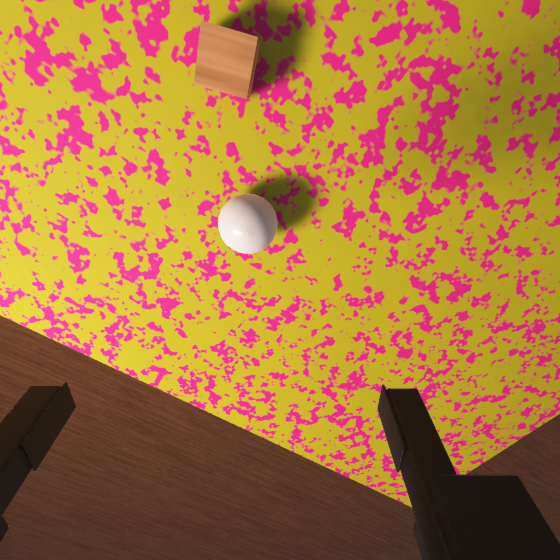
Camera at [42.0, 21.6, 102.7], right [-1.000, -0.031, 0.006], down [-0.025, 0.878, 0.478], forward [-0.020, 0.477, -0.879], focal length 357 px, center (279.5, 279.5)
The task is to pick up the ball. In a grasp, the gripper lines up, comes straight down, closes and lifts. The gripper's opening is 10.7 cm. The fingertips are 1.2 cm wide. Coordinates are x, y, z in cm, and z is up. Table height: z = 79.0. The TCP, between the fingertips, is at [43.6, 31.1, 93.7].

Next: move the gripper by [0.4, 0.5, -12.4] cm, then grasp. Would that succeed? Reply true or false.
false

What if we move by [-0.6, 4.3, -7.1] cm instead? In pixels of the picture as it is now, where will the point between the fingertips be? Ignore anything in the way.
[255, 355]

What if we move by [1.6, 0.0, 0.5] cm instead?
[175, 406]

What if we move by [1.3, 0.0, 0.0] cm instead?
[187, 395]

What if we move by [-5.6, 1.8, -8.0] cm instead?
[343, 313]
